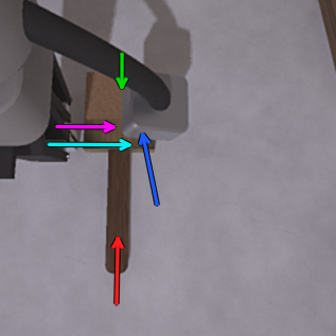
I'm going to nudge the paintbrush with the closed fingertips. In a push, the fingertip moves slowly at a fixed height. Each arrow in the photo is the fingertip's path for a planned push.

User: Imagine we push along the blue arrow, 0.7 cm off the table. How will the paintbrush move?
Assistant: It slides, and turns counterclockwise by about 5° (seen from above).
